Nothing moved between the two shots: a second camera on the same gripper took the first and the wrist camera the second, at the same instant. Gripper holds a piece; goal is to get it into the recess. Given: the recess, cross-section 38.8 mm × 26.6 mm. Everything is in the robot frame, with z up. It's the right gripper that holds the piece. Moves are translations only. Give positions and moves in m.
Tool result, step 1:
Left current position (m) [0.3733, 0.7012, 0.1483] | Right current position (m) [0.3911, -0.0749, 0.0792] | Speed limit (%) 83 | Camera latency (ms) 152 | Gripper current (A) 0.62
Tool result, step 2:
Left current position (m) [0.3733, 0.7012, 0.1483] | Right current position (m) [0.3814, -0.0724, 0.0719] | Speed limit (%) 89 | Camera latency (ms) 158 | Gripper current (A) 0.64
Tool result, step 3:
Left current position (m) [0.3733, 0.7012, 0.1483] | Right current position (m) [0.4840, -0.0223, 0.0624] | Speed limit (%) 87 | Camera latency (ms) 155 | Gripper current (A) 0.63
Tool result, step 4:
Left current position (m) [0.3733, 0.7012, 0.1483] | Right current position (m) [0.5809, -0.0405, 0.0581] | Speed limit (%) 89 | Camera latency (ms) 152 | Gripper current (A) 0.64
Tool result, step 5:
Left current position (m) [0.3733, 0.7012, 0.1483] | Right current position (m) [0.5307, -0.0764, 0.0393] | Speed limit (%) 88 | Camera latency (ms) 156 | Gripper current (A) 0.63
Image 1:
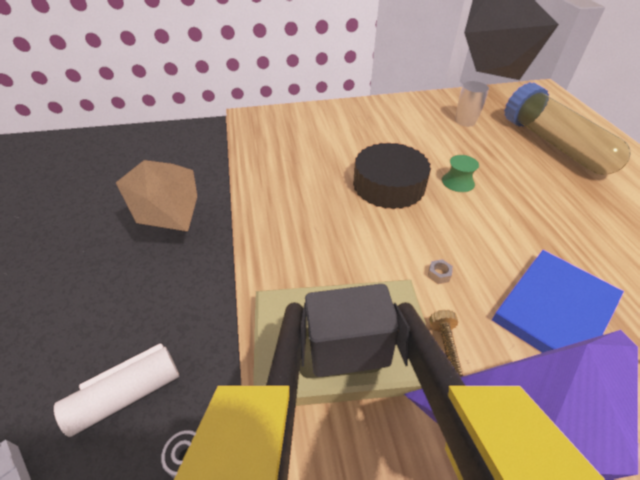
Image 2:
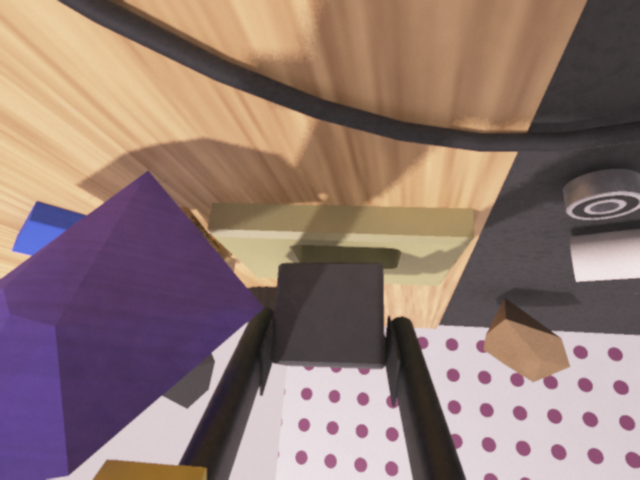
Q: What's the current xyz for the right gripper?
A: [0.5307, -0.0764, 0.0393]
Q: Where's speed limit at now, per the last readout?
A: 88%
